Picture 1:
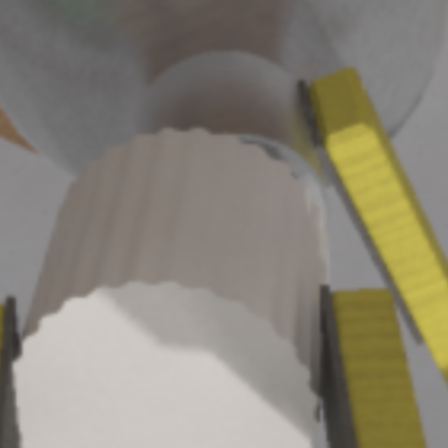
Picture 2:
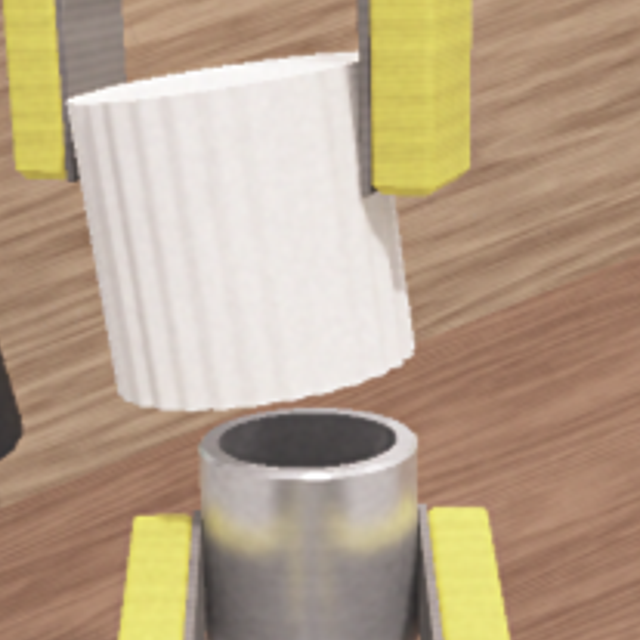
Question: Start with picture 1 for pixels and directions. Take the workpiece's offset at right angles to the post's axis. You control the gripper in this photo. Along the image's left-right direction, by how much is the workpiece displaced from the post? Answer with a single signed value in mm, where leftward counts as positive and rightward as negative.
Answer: +4.1 mm
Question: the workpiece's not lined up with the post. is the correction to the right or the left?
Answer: to the right
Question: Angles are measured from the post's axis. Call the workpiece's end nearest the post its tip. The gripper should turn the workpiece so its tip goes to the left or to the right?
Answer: So the tip goes to the left.
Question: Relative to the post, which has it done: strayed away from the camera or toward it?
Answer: toward
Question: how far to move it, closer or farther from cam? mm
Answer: farther, 1.0 mm
